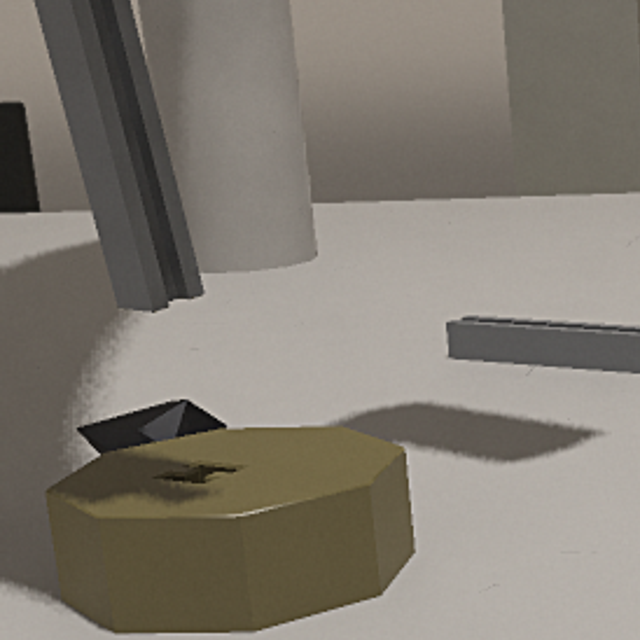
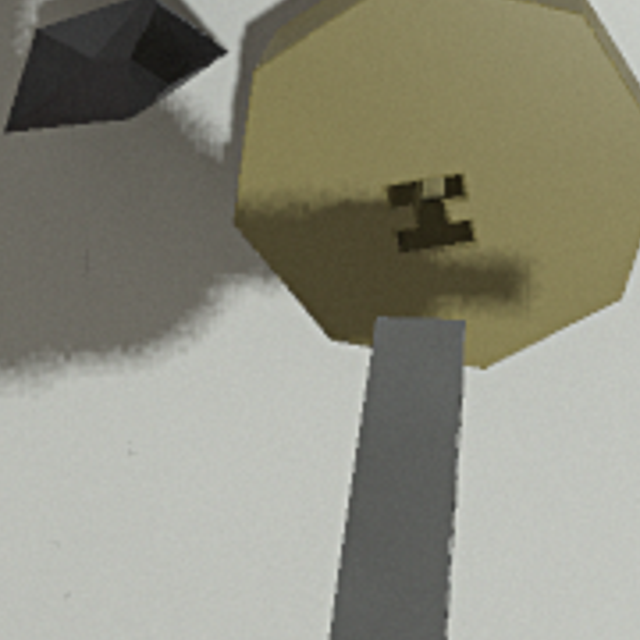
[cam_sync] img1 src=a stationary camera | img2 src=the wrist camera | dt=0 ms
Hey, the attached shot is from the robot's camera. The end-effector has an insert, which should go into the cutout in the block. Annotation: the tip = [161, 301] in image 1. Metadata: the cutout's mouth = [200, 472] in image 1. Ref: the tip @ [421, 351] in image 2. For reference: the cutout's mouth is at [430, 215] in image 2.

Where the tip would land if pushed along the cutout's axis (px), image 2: [433, 238]
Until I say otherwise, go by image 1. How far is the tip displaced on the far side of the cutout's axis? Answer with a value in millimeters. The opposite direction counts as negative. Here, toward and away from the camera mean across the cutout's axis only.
-3
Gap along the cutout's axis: 39 mm
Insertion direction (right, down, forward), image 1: [0.04, 0.96, 0.28]
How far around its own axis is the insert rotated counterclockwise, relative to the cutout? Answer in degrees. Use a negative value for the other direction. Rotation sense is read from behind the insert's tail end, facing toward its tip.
-11
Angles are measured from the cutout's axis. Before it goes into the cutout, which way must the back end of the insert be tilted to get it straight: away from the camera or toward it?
The back end must be tilted 3° away from the camera.
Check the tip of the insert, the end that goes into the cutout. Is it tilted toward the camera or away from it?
Away from it
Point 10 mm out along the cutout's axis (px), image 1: [194, 427]
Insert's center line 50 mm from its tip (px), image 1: [98, 63]
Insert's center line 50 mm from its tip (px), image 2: [393, 614]
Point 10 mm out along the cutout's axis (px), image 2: [427, 240]
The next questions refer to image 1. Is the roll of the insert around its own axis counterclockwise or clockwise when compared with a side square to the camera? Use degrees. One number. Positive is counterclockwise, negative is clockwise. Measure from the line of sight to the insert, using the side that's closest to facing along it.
32
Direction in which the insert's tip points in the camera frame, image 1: [0.13, 0.92, 0.36]
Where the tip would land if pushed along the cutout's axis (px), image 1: [185, 477]
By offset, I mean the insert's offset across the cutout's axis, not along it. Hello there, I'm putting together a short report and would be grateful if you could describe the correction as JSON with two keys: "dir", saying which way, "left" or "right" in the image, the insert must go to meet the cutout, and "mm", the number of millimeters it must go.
{"dir": "right", "mm": 3}
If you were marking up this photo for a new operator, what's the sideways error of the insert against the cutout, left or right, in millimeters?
Left, 3 mm
